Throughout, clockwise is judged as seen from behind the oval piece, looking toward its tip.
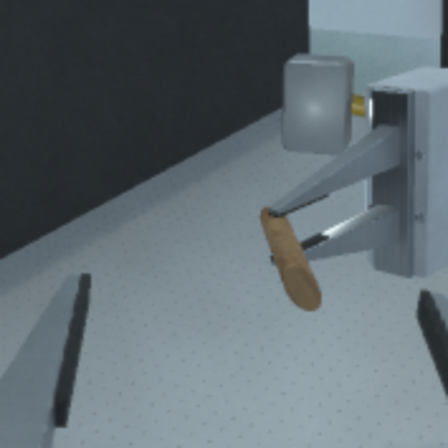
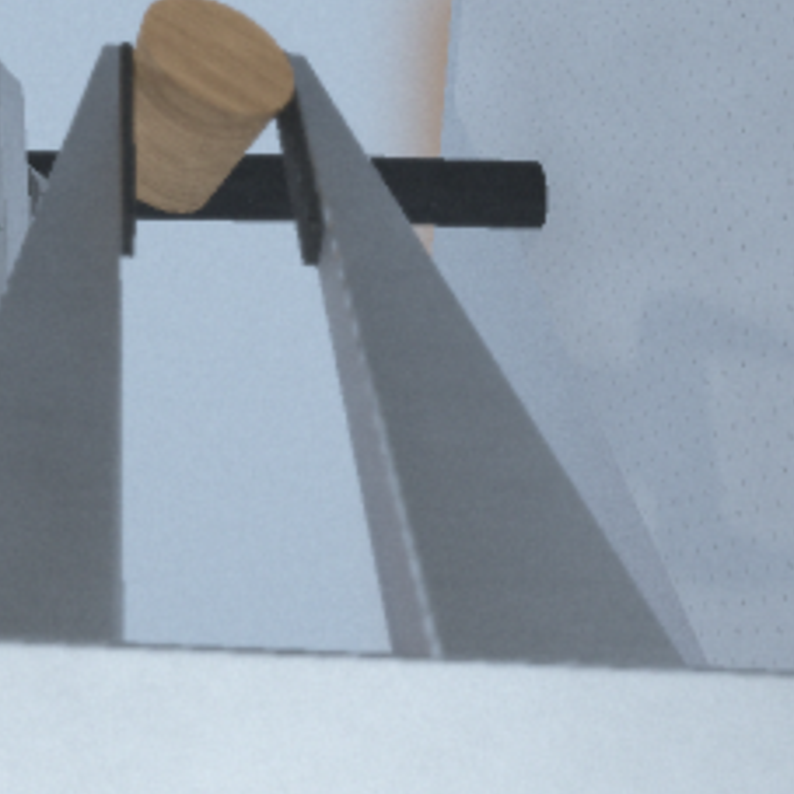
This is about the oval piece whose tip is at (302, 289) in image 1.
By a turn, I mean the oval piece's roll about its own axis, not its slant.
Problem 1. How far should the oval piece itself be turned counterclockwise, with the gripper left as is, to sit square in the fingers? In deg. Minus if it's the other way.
29

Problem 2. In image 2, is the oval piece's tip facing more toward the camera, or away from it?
Away

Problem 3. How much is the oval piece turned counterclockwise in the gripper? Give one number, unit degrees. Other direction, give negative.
-29
